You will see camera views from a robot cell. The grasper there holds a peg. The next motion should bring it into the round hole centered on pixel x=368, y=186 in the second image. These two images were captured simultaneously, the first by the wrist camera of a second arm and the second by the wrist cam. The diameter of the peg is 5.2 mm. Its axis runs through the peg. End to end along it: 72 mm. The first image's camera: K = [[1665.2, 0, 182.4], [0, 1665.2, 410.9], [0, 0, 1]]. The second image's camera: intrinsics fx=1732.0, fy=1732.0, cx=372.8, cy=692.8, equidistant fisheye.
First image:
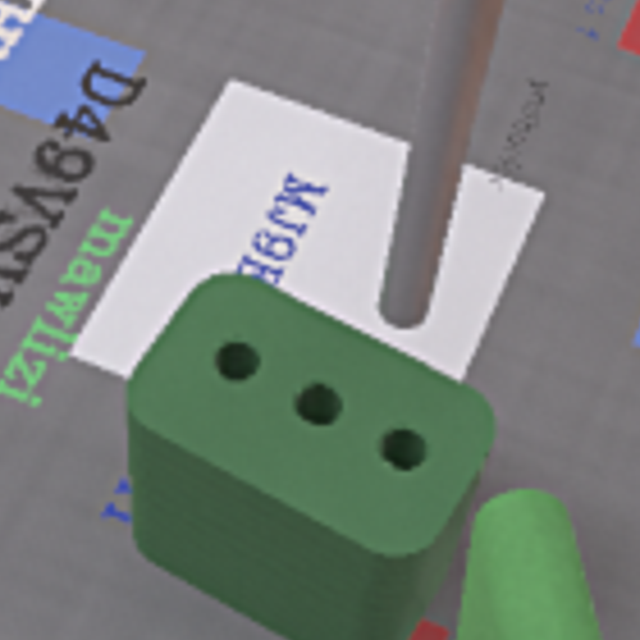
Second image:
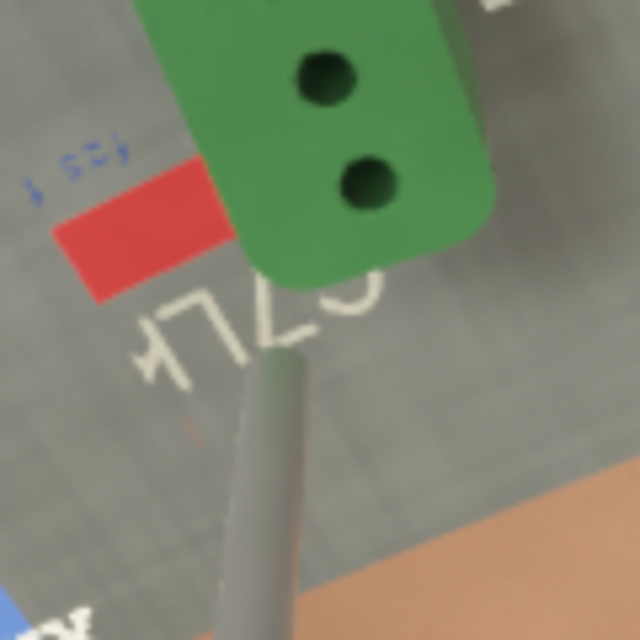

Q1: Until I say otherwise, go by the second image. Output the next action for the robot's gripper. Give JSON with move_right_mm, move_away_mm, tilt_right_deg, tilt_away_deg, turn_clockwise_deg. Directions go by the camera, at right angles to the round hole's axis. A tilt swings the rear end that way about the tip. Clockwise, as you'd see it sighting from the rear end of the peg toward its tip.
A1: {"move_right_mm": 7.1, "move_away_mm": -1.0, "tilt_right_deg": 0, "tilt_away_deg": 0, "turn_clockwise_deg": 0}
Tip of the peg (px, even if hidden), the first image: [402, 311]
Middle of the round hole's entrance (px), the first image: [404, 447]
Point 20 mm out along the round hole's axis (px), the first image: [426, 363]
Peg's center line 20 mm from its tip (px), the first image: [428, 193]
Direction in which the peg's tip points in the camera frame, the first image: [-0.01, 0.49, 0.87]
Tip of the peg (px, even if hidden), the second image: [279, 369]
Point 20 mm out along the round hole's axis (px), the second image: [368, 268]
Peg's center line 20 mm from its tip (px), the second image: [266, 499]
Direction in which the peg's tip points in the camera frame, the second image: [0.00, -0.63, 0.78]
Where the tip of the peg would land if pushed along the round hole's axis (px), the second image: [297, 192]
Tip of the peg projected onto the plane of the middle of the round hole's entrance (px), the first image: [364, 482]
